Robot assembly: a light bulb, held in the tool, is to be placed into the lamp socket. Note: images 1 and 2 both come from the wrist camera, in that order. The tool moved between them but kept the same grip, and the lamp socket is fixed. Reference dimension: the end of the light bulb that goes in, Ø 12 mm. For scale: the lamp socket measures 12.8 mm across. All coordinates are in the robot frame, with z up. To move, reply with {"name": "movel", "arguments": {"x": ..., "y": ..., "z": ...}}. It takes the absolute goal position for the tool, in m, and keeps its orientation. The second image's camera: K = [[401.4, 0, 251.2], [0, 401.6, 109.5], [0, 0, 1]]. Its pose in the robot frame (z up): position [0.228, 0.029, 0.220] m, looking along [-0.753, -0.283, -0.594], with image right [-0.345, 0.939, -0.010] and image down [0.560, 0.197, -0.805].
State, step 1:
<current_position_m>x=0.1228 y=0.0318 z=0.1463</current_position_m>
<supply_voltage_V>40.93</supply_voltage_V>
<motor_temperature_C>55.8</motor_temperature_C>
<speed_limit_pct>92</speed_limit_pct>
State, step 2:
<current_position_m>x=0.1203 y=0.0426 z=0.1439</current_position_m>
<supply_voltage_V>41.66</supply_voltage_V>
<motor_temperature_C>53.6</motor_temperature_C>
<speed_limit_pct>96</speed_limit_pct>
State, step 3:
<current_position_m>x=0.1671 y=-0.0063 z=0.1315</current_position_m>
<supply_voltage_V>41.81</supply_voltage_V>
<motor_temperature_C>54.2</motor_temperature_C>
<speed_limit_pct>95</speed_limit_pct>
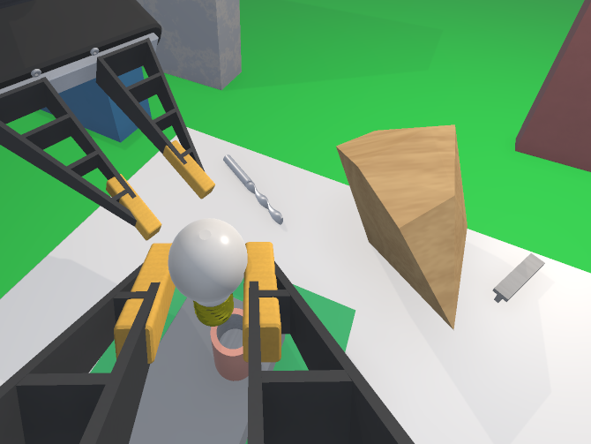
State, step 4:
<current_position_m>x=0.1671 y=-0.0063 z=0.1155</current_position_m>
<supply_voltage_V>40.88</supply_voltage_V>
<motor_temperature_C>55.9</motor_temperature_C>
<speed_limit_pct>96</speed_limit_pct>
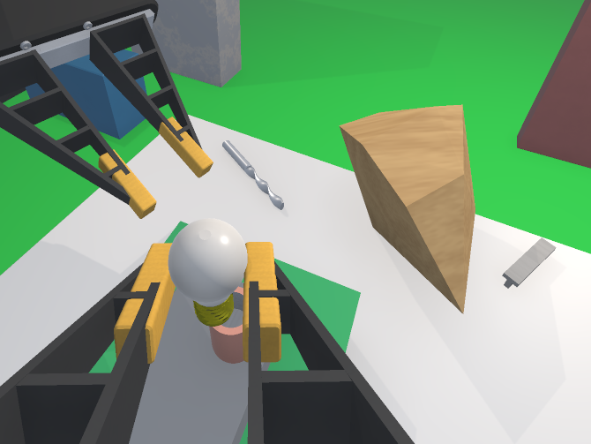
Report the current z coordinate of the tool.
0.1155 m
